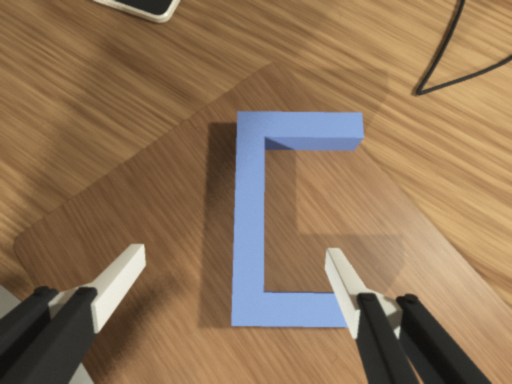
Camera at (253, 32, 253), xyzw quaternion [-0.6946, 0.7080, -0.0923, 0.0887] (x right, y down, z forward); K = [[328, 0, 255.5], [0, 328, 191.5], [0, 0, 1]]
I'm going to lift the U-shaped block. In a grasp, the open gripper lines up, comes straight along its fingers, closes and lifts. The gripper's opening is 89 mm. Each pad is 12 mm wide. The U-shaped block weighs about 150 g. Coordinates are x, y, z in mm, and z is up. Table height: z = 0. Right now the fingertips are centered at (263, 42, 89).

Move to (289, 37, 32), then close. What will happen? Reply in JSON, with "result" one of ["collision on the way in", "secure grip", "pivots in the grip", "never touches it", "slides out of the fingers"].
{"result": "never touches it"}
